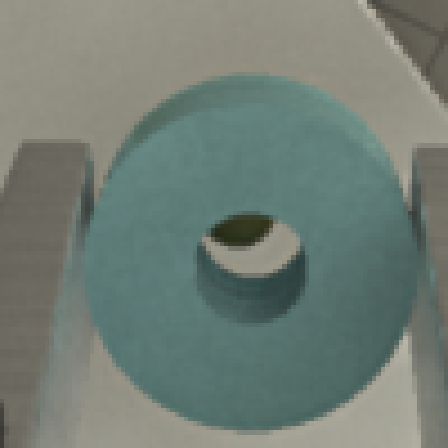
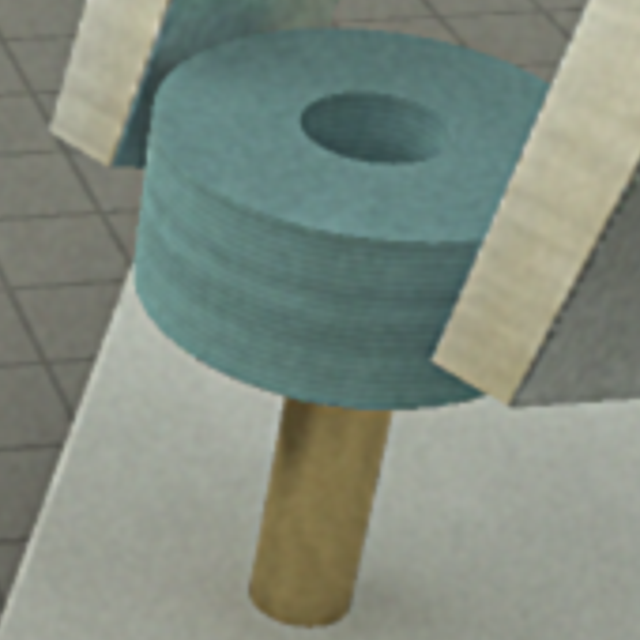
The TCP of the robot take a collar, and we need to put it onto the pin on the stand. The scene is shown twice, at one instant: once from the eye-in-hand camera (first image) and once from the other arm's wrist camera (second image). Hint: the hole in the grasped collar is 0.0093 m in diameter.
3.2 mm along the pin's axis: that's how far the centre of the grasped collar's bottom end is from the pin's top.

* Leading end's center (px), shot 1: [252, 224]
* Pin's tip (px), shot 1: [237, 210]
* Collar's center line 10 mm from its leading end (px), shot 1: [250, 261]
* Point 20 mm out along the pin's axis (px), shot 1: [231, 290]
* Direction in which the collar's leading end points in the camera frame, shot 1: [0.02, -0.07, 1.00]
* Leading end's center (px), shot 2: [345, 293]
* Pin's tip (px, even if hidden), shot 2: [350, 346]
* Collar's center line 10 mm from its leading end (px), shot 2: [371, 153]
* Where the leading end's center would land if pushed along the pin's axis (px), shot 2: [337, 336]
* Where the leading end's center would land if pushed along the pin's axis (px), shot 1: [252, 213]
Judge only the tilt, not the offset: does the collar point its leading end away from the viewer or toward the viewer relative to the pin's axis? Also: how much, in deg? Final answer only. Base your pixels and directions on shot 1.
Away, 1°
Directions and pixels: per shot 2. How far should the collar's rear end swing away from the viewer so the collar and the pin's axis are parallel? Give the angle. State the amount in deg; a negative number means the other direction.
1
